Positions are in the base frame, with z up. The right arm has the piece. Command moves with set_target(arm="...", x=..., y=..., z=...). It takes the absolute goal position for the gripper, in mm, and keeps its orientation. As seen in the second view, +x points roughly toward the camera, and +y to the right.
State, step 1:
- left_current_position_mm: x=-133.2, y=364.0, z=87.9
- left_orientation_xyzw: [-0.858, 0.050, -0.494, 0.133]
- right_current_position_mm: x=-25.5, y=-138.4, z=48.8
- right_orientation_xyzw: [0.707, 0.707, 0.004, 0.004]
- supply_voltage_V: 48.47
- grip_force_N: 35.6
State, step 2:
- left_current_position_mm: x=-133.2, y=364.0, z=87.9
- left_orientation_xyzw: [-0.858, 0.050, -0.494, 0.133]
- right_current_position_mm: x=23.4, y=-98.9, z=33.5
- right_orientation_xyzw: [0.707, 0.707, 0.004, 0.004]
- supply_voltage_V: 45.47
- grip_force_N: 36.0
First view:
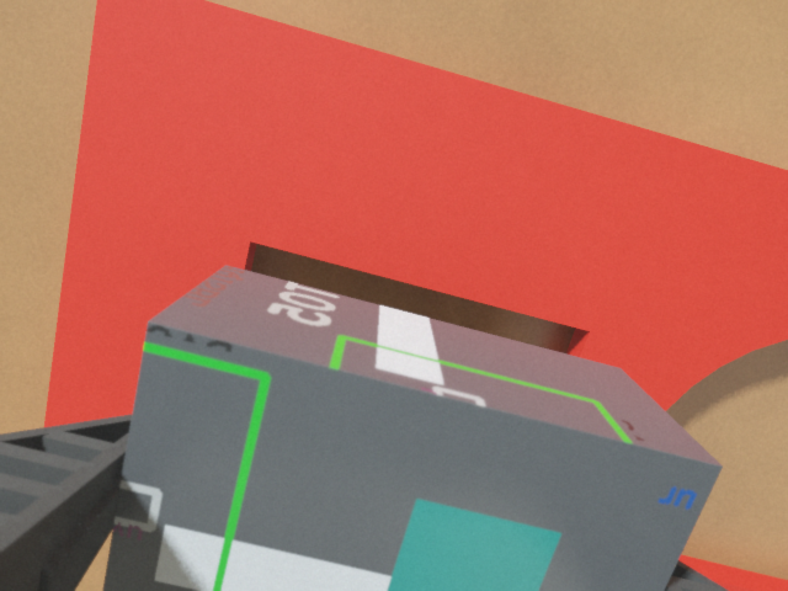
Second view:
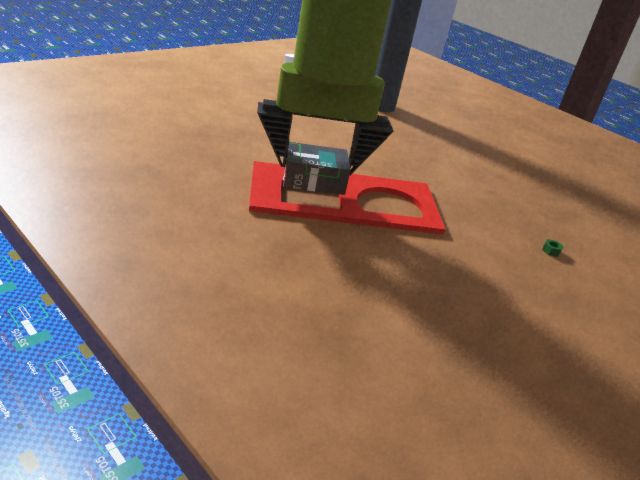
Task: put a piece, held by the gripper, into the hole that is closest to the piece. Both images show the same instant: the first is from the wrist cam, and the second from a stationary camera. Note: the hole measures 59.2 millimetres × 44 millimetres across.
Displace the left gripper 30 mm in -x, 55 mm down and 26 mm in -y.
set_target(arm="left", x=-163.2, y=338.0, z=32.9)
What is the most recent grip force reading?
36.0 N
